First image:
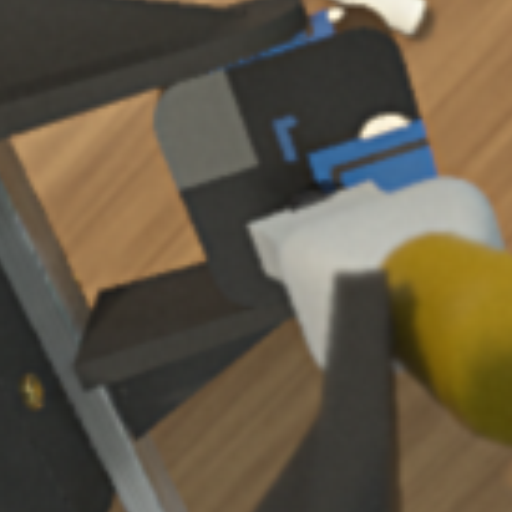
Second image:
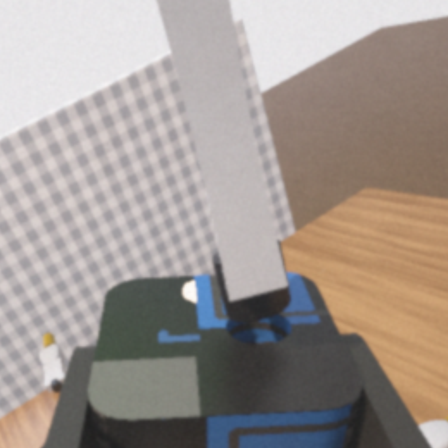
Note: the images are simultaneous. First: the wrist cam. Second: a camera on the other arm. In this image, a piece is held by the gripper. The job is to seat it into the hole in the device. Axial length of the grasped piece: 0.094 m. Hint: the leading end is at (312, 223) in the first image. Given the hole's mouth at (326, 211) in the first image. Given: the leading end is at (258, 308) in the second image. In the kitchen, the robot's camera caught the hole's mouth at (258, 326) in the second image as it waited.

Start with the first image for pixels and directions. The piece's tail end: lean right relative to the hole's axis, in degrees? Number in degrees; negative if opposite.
+8
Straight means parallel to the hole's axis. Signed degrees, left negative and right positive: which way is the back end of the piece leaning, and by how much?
+8°
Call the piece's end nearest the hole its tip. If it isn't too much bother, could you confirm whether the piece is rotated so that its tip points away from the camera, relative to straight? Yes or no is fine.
Yes
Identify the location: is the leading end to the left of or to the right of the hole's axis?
Left
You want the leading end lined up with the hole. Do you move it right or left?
Right
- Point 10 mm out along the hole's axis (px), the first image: (330, 237)
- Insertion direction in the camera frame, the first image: [-0.12, -0.49, 0.87]
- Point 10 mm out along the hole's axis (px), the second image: (262, 262)
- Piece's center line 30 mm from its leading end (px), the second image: (203, 63)
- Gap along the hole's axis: 4.3 mm
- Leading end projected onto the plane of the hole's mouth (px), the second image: (257, 334)
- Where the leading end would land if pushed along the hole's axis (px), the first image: (311, 212)
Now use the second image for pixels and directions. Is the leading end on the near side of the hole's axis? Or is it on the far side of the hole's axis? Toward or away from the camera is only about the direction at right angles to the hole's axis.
Near side
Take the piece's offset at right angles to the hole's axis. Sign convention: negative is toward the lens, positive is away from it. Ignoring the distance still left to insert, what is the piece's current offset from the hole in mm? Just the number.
-2.1
